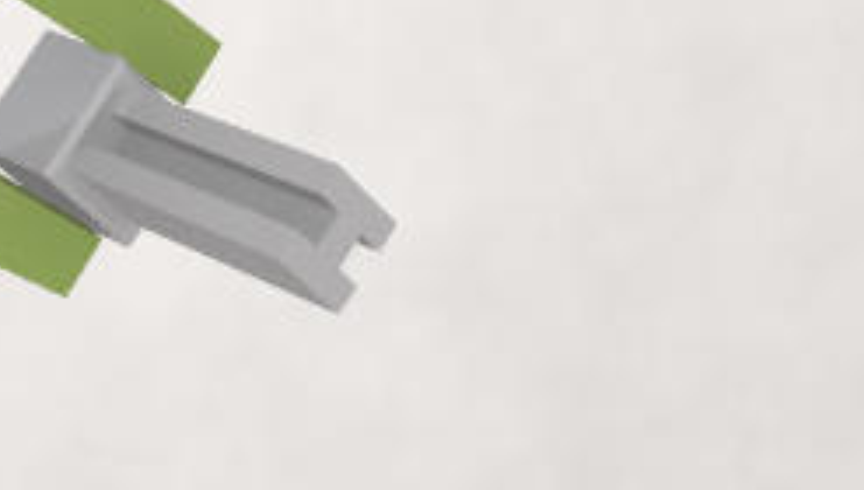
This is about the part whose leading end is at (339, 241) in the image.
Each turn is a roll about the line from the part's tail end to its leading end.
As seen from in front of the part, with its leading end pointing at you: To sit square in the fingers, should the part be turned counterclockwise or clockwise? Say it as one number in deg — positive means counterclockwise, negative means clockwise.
8

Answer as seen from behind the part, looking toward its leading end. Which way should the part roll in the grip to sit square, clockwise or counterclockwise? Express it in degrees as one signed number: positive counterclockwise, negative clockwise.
-8

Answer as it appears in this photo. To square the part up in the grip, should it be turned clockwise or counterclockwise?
counterclockwise

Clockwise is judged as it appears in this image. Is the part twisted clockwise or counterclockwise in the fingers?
clockwise
